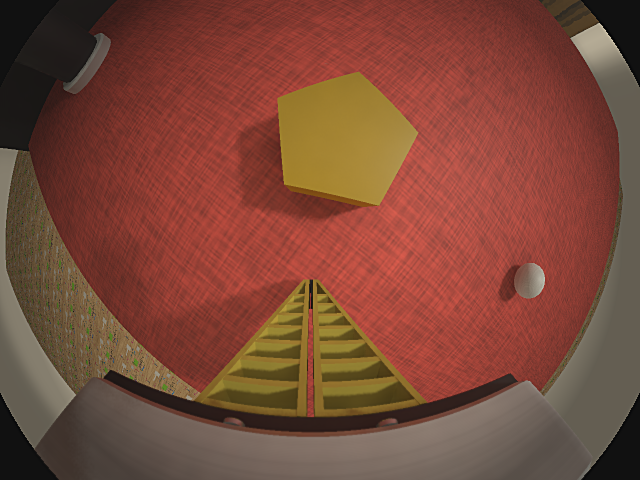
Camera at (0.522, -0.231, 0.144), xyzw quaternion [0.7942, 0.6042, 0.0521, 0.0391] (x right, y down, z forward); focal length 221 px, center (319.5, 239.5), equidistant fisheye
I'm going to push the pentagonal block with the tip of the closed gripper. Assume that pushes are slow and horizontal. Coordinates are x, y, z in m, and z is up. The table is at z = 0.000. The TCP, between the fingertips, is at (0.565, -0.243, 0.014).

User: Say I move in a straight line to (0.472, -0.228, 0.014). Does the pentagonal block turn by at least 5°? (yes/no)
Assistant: yes

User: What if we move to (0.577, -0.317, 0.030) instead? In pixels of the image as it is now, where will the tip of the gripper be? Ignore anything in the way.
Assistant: (206, 335)
